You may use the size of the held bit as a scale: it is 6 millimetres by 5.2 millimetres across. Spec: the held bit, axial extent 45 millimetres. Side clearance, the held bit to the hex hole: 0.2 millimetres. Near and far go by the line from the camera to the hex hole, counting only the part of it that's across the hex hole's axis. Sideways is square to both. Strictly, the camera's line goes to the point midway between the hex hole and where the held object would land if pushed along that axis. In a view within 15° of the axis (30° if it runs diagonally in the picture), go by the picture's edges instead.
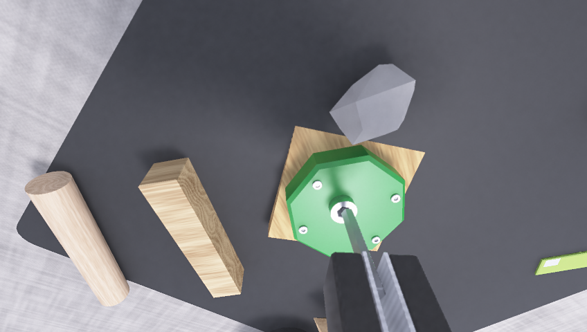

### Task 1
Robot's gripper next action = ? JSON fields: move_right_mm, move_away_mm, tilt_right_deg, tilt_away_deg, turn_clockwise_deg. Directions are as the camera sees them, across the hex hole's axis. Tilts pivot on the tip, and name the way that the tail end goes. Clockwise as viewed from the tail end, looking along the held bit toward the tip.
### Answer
{"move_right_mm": -1.4, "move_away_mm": 2.0, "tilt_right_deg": 1, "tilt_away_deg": 4, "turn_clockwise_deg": 9}
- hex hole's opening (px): (343, 212)
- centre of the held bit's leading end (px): (347, 213)
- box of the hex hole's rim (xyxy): [337, 207, 350, 217]
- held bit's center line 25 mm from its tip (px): (360, 250)
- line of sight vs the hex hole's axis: 39°
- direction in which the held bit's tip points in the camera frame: [-0.03, -0.41, 0.91]
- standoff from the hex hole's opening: 3.8 mm
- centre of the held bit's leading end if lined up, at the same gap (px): (345, 217)
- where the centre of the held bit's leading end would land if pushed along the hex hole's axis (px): (345, 208)
